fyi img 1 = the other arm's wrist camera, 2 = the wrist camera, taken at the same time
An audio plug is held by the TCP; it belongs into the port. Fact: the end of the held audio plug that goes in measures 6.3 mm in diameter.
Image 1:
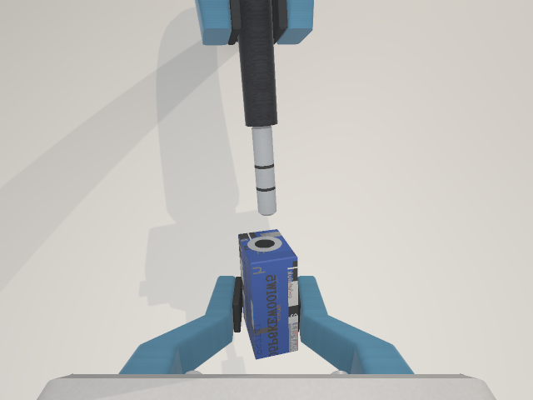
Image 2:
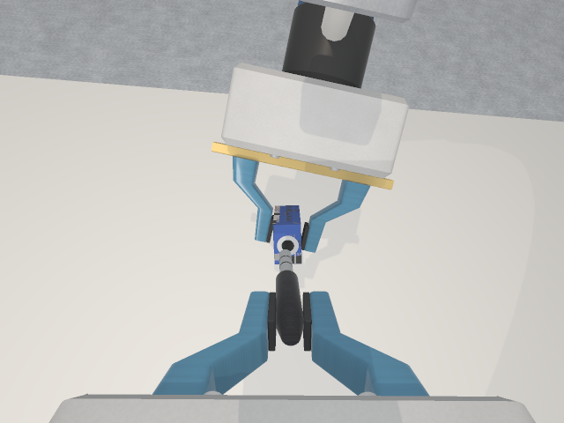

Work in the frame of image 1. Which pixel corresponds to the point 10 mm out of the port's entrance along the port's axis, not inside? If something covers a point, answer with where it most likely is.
[263, 217]
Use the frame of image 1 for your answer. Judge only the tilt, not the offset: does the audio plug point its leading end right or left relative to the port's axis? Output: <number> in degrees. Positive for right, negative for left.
2
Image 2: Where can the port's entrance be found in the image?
[287, 245]
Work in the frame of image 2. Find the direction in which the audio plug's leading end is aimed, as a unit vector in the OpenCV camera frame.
[-0.02, -0.27, 0.96]
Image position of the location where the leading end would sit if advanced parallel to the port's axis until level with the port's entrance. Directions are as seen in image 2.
[285, 245]
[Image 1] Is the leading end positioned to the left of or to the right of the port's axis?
Right
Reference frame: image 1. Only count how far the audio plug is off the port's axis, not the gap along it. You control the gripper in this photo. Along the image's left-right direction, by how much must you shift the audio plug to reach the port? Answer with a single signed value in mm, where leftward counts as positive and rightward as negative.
+1.4 mm
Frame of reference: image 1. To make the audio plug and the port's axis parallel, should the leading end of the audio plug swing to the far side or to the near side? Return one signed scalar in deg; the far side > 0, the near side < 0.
-2
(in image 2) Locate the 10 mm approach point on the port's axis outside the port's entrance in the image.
[287, 253]
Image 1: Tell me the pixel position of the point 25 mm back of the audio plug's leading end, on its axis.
[262, 140]
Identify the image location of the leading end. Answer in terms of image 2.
[285, 254]
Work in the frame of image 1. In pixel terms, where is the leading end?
[267, 213]
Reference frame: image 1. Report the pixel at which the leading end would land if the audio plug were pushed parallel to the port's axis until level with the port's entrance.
[268, 243]
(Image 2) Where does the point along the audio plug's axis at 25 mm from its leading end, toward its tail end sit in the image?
[286, 275]
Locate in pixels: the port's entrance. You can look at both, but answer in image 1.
[264, 243]
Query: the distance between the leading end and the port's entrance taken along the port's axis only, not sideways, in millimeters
11.2
